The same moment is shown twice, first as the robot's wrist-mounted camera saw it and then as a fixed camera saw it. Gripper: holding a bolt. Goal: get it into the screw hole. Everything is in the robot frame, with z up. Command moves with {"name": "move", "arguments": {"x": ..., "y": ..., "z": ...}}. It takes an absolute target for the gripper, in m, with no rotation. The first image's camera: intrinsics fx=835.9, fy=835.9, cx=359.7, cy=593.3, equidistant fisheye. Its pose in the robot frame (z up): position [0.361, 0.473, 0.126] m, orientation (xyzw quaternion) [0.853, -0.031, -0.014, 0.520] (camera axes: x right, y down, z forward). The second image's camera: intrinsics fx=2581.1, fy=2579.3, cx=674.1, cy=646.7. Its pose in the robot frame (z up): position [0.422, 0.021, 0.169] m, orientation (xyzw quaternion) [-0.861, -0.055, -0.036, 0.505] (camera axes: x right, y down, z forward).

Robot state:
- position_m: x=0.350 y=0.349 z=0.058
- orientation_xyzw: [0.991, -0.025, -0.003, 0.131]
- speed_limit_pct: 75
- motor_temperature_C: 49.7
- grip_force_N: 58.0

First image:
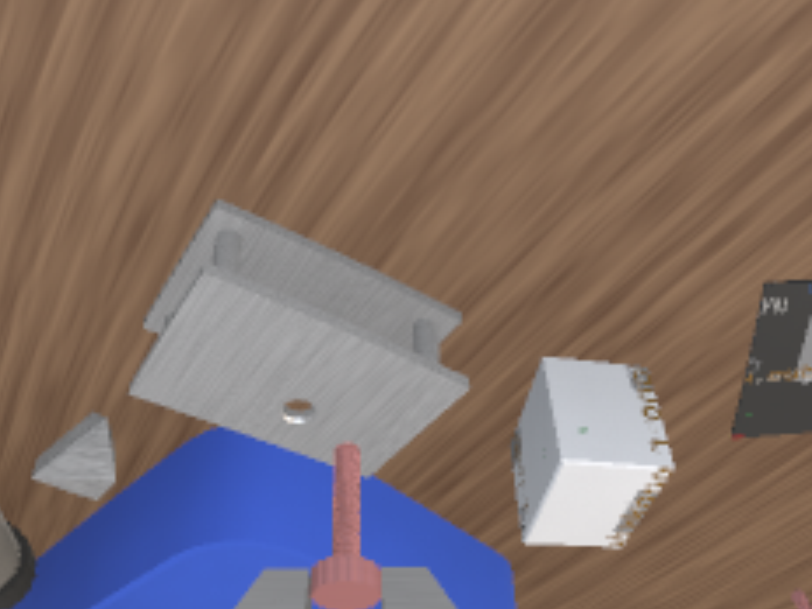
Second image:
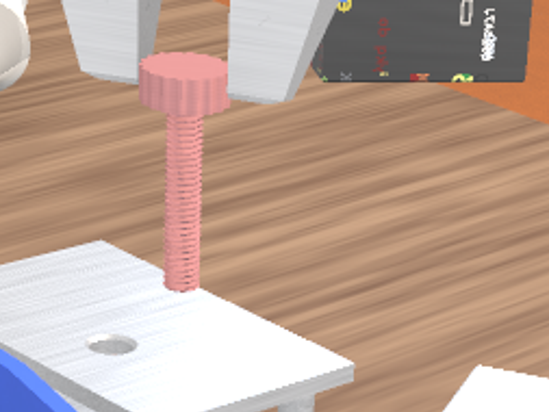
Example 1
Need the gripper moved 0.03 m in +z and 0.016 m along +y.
{"name": "move", "arguments": {"x": 0.350, "y": 0.365, "z": 0.088}}
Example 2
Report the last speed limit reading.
75%
